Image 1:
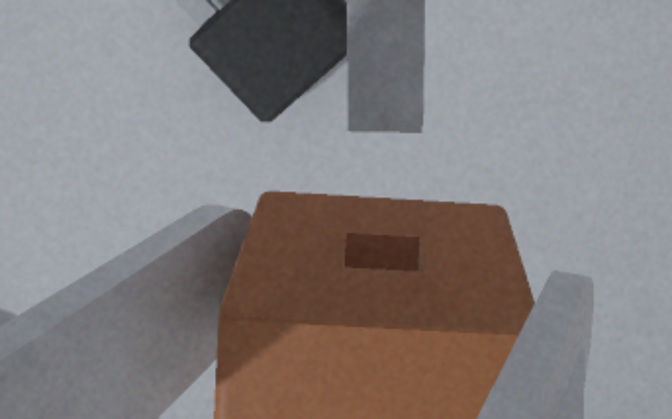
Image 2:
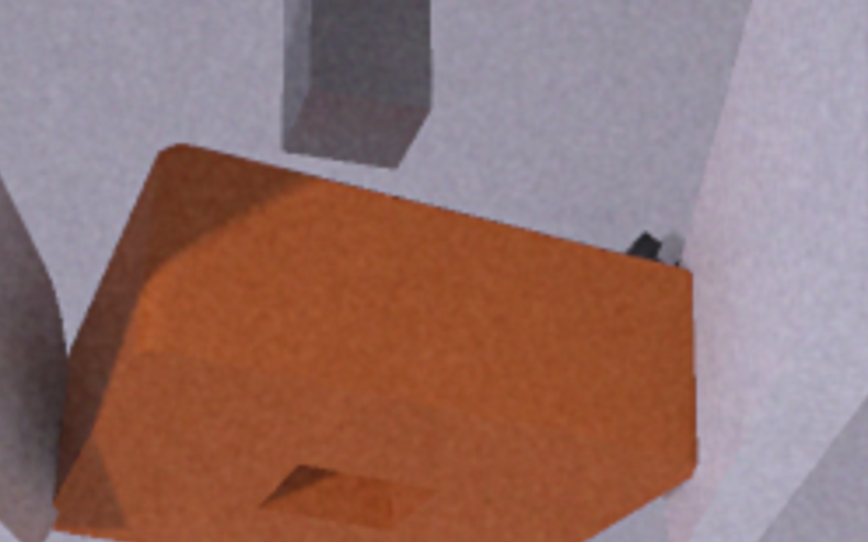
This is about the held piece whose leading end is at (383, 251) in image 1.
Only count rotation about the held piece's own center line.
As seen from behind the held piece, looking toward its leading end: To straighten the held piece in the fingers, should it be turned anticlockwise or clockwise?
anticlockwise
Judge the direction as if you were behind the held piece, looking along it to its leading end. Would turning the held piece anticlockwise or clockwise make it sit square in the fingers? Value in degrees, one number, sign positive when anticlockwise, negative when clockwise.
22
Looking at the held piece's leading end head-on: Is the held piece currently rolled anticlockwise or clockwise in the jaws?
anticlockwise
